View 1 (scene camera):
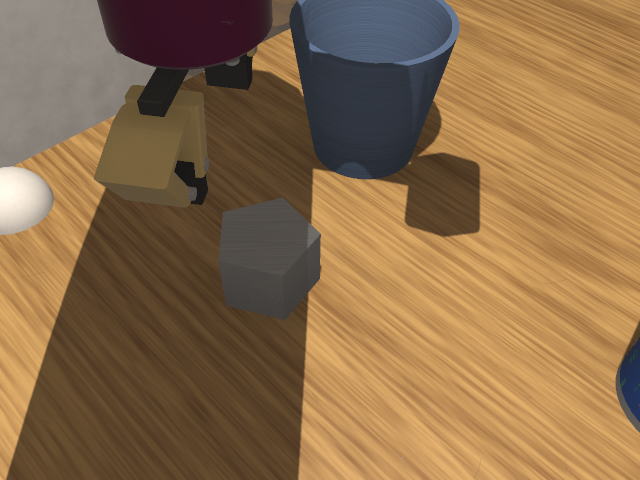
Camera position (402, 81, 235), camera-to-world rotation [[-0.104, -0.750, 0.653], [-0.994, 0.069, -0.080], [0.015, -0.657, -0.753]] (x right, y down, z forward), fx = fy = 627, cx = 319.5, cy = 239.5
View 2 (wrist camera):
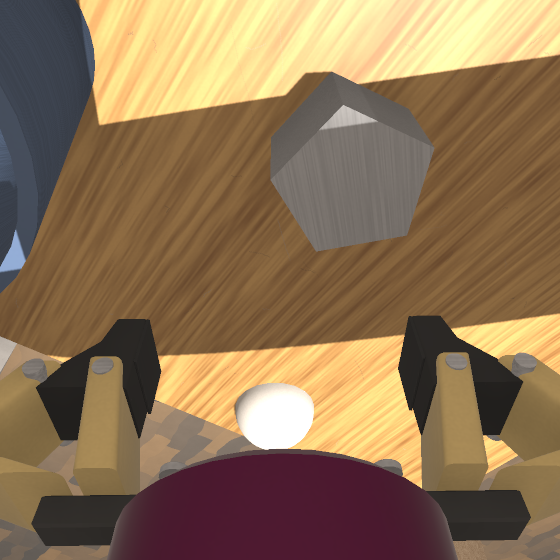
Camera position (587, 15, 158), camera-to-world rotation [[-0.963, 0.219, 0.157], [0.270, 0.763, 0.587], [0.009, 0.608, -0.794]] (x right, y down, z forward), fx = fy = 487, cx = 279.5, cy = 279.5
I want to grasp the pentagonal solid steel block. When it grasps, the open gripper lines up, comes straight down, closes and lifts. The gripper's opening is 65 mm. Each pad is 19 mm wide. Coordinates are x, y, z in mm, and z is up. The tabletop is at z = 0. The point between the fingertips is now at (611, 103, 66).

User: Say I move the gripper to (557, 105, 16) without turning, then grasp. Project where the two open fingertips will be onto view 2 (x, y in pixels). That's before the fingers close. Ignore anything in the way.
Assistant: (340, 208) and (536, 206)

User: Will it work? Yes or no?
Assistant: No

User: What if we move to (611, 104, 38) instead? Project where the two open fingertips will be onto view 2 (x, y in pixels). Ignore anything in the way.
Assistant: (173, 280) and (383, 278)

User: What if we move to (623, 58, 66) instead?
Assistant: (15, 211) and (321, 208)
